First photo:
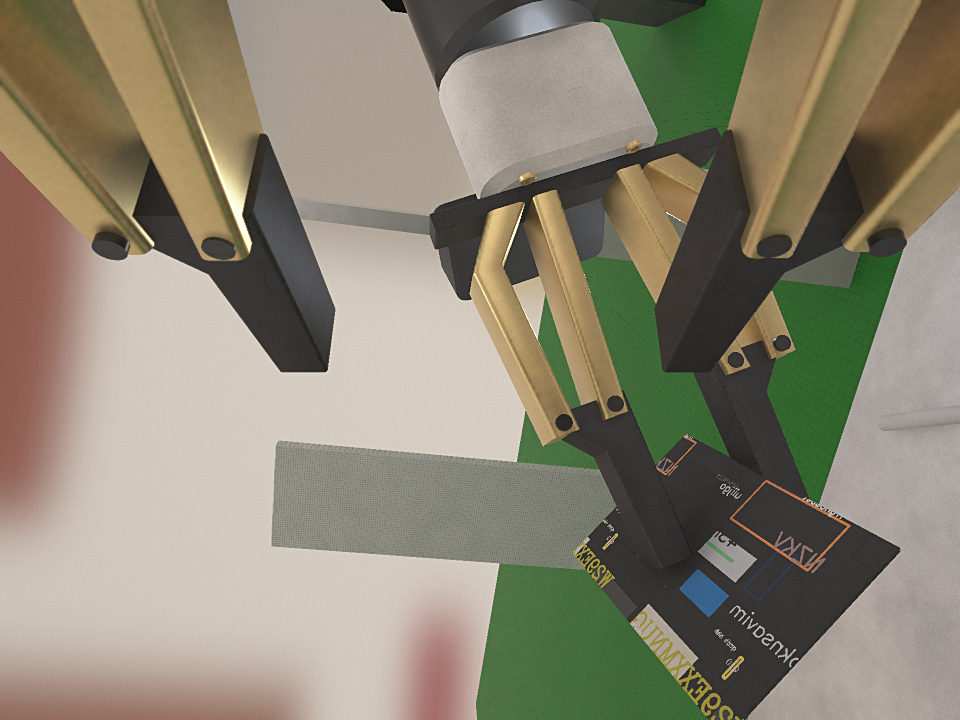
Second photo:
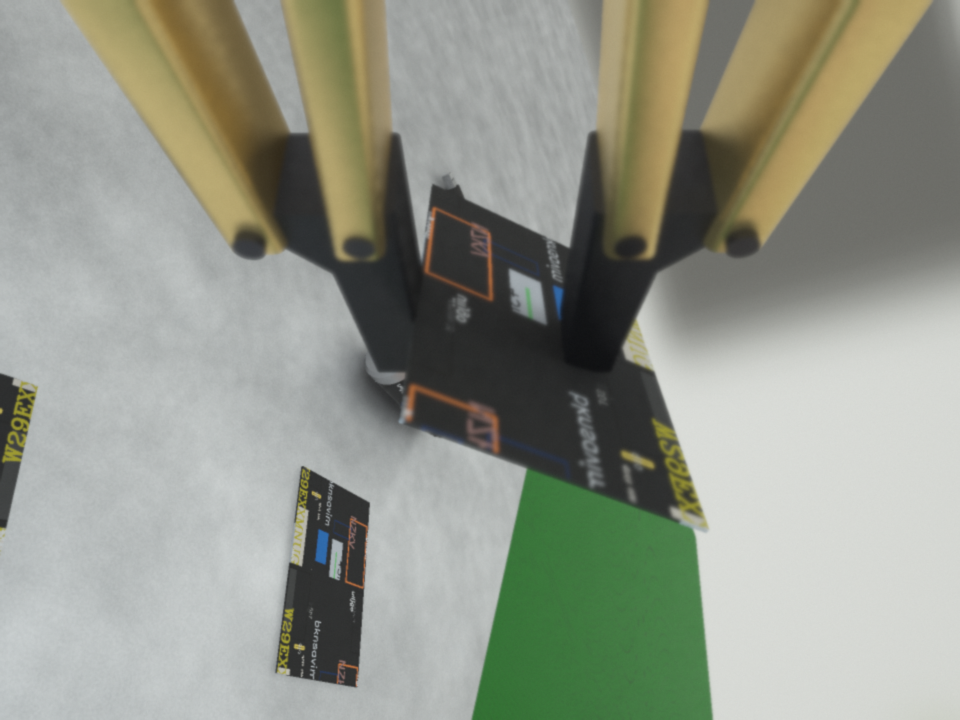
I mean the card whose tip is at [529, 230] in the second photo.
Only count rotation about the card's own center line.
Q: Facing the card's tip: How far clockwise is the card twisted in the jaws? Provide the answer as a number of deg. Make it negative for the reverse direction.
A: -27.4

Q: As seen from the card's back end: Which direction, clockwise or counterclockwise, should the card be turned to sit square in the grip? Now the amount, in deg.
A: 27.4° counterclockwise

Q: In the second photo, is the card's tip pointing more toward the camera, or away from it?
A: Away

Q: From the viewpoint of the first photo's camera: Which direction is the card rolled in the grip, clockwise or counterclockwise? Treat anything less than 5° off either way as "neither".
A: Counterclockwise
